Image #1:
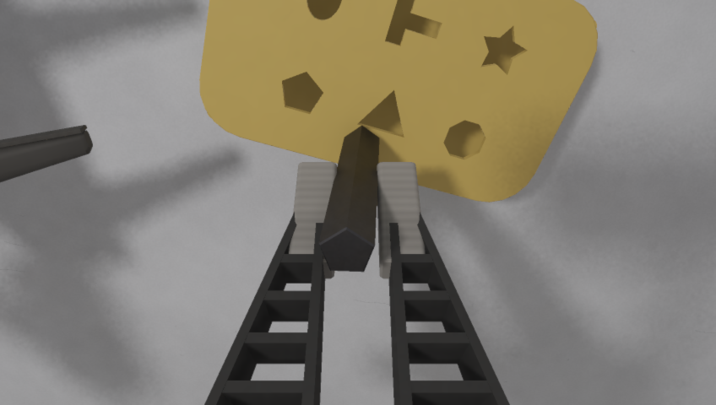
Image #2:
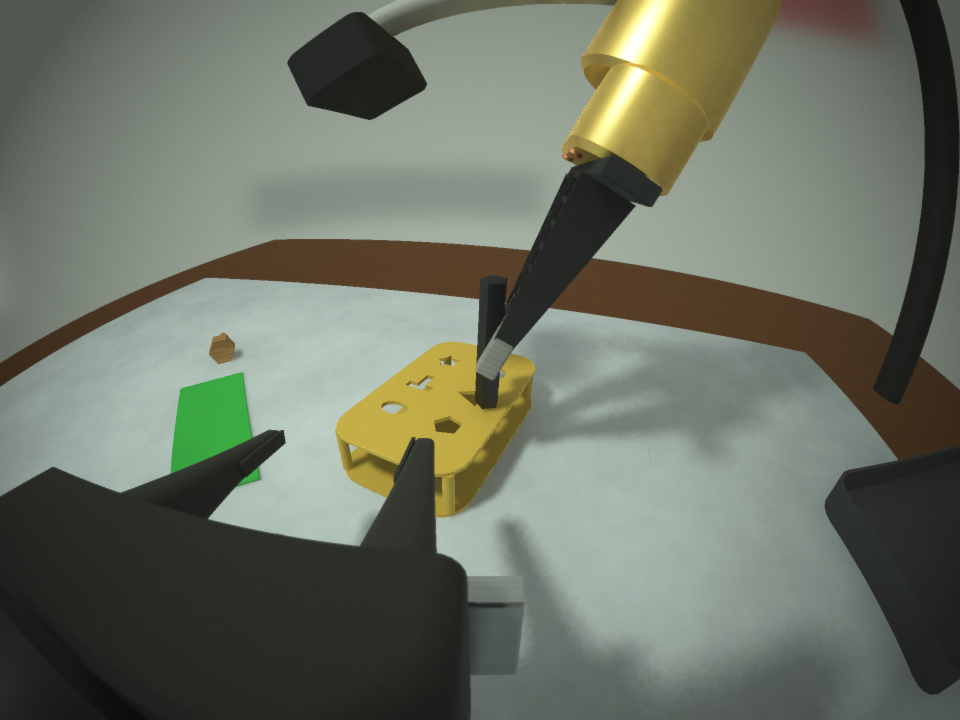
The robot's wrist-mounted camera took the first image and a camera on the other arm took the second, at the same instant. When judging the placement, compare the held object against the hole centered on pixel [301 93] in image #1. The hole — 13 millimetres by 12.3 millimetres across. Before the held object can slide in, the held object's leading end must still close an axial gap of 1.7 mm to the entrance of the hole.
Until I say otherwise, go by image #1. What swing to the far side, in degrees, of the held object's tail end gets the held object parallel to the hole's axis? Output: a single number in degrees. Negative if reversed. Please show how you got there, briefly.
If it were straight, the held object would be seen about 20° from end-on
It's seen about 21° from end-on
Its tail end leans 21 - 20 = 1° to the far side, so its tip points to the near side
=> -1

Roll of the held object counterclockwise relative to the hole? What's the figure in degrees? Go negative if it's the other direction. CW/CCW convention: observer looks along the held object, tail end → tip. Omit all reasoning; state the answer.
16

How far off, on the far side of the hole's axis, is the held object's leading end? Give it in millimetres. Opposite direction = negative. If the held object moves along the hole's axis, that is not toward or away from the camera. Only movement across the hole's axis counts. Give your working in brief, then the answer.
Image #1: tip at (361,142), hole at (301,93)
Image #2: tip at (487,402), hole at (447,424)
Let g be the gap along the axis, d the offset away from image #1's camera, and s the offset to the right in image #1
s ≈ 20.9 mm
In image #1 it looks 5.3 mm out along the axis: 0.27 g + 0.93 d - 0.27 s = 5.3
In image #2 it looks 10.2 mm out along the axis: 0.8 g - 0.24 d + 0.55 s = 10.2
Solving: g = 1.8 mm, d = 11.3 mm
=> 11.3

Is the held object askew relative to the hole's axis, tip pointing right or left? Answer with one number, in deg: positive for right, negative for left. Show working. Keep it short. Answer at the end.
Tip at (361,142)
50 mm back along its center line: (350,224)
If it were straight, that would be at (364,222)
The difference has a component of 12.7 px left
At about 4.61 px/mm, that's 12.7 / 4.61 = 2.8 mm
Its tail end leans asin(2.8 / 50) = 3° that way, so its tip points right
=> 3

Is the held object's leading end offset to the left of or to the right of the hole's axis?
right

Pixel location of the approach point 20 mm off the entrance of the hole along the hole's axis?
(292,112)

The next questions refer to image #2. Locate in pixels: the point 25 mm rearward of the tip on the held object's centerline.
(489,356)

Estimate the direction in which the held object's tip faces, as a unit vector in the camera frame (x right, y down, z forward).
[-0.04, 0.86, 0.51]

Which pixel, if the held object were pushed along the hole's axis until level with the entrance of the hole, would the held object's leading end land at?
(486,405)

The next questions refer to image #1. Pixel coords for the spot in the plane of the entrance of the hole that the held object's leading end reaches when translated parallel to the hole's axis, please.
(361,140)

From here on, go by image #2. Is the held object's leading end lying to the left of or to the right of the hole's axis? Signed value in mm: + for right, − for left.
17.7

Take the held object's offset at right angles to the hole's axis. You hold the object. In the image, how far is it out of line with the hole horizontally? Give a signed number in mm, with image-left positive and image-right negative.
-17.7 mm
